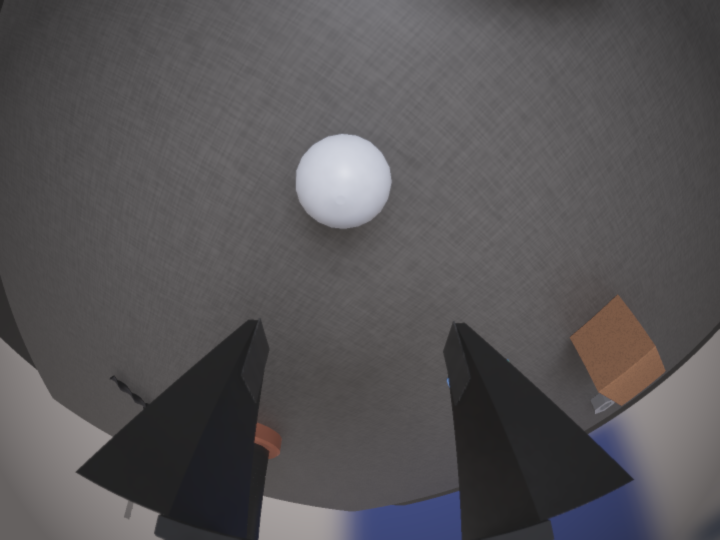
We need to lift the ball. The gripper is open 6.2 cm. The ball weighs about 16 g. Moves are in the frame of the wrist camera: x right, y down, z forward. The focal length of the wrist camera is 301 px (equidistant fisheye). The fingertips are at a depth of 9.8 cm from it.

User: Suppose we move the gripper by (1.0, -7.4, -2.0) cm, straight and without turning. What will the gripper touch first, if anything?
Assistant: Nothing

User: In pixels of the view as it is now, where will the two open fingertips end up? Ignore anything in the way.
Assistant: (286, 93) and (489, 103)

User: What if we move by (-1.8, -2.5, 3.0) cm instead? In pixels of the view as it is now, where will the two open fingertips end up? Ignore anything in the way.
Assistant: (246, 263) and (386, 265)

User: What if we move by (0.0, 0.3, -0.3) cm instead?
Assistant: (262, 346) and (449, 349)

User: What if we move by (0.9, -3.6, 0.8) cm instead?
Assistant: (294, 231) and (464, 235)

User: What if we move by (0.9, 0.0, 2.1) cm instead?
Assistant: (302, 324) and (454, 325)

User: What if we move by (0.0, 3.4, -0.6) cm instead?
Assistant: (268, 430) and (445, 433)

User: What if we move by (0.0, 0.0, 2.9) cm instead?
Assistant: (285, 320) and (428, 322)

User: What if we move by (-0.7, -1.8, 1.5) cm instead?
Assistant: (259, 280) and (420, 283)
